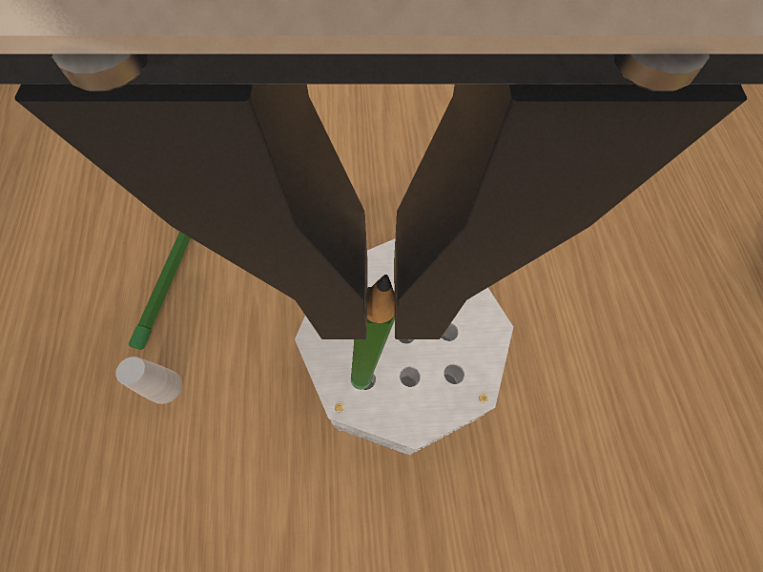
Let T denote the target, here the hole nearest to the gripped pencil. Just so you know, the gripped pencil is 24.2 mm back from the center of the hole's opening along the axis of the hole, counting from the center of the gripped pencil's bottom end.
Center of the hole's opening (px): (365, 379)
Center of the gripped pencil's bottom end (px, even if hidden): (360, 379)
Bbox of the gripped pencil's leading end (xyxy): [352, 371, 368, 387]
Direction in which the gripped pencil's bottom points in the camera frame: [-0.08, 0.34, 0.94]
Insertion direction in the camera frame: [-0.01, 0.41, 0.91]
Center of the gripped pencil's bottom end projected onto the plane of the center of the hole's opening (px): (361, 389)
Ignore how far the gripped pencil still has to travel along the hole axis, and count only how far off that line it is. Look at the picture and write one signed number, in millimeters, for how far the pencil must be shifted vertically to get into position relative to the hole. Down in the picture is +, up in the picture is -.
-5.4 mm
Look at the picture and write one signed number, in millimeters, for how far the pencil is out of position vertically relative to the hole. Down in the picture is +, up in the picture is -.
+5.4 mm
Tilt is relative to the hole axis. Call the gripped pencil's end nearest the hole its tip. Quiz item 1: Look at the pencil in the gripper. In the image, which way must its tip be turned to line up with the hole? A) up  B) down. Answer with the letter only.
B
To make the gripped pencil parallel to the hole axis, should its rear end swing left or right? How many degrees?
4° left
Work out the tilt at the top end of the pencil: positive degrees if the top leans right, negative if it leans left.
+4°
